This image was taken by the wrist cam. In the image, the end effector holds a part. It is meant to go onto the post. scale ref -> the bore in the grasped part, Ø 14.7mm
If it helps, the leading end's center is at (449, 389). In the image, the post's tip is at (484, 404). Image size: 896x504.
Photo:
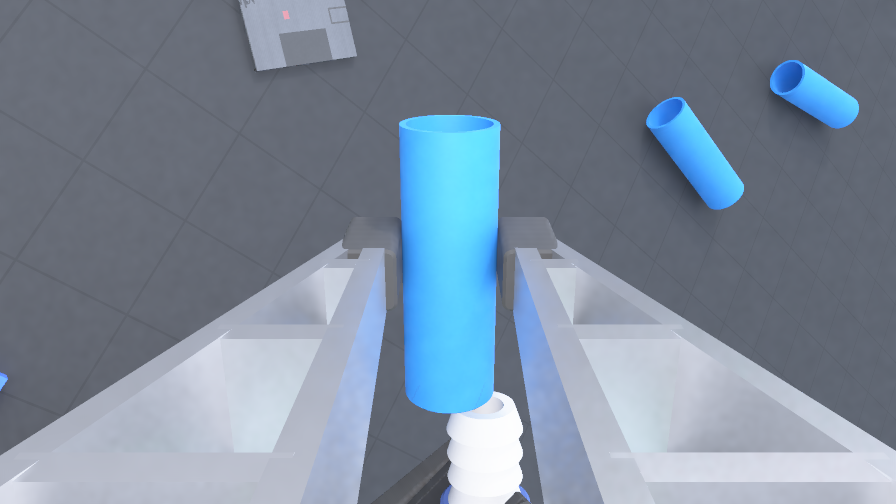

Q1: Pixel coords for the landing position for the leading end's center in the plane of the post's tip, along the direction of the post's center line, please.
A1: (449, 393)

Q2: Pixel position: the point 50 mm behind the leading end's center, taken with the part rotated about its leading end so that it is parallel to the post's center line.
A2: (444, 126)

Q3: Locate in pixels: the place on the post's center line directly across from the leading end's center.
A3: (484, 400)

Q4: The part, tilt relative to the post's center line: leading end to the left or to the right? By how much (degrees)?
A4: Left, 1°

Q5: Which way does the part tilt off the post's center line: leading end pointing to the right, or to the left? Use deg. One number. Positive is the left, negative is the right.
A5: 1

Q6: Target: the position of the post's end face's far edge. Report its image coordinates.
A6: (483, 390)

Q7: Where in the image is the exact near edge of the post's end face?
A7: (485, 419)

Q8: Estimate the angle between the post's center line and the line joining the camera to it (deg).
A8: 62°

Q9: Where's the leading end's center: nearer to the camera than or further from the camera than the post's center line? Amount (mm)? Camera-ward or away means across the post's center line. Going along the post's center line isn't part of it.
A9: Further, 4.5 mm

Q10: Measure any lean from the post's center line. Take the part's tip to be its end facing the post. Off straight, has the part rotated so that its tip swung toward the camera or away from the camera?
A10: Away from the camera

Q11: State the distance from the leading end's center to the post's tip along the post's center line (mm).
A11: 0.8 mm

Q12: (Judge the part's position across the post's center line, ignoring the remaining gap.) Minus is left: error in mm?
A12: -6.6 mm

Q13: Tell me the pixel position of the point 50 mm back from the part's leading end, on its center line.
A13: (449, 129)

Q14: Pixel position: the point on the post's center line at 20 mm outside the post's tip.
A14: (483, 303)
